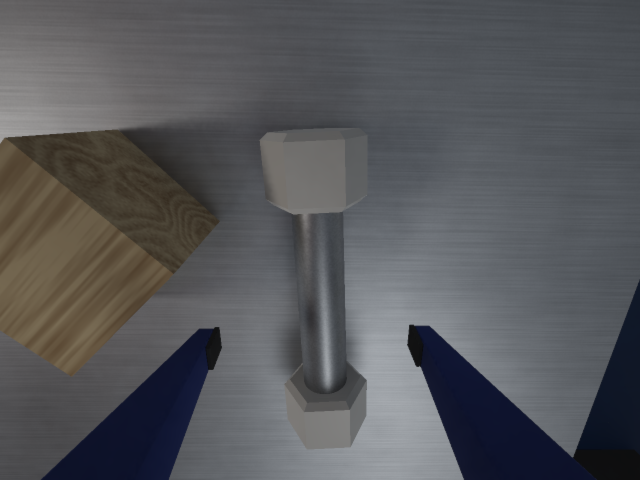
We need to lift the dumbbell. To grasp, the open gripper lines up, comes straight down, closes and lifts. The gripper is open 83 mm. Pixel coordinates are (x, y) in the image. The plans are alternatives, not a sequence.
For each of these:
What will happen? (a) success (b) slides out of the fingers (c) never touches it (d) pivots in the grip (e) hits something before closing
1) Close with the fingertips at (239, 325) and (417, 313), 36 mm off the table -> c
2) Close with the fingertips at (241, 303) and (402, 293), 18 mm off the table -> a
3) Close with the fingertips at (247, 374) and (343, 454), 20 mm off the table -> b
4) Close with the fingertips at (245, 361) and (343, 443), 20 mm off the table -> b
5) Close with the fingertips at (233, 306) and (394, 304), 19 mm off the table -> a
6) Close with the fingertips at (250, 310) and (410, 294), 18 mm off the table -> a
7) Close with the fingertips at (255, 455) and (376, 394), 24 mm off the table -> b
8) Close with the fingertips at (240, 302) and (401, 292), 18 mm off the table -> a
